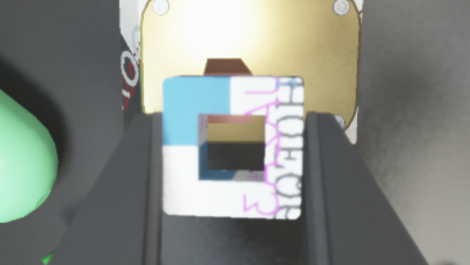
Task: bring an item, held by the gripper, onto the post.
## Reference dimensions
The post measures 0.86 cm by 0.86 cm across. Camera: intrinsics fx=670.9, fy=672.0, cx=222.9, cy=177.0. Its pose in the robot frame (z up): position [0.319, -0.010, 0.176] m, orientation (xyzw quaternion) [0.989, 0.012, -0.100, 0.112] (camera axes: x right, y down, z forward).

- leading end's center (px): (238, 139)
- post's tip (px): (227, 98)
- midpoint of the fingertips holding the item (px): (234, 122)
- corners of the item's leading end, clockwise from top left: (175, 74), (304, 75), (300, 203), (176, 199)
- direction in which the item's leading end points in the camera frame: [0.13, -0.18, 0.97]
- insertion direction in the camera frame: [-0.01, -0.22, 0.97]
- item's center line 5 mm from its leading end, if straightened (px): (239, 145)
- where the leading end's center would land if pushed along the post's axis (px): (236, 129)
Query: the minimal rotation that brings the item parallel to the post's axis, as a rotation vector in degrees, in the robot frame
[2, 8, 0]
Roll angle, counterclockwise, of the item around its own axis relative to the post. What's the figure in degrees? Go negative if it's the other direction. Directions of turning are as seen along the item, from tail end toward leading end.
0
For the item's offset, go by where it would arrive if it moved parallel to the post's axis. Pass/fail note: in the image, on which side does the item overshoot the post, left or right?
Right
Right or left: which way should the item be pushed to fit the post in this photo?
It should be pushed to the left.
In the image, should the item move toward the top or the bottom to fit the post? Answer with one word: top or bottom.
top
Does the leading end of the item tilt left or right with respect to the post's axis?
right
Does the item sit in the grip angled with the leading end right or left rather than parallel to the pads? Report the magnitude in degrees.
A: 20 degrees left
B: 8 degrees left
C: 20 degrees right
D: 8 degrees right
D
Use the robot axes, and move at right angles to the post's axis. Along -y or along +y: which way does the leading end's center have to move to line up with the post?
+y
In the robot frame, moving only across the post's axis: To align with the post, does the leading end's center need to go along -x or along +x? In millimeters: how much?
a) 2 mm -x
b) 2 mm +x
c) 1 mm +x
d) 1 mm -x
a
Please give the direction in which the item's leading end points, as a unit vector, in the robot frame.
[-0.07, -0.04, -1.00]
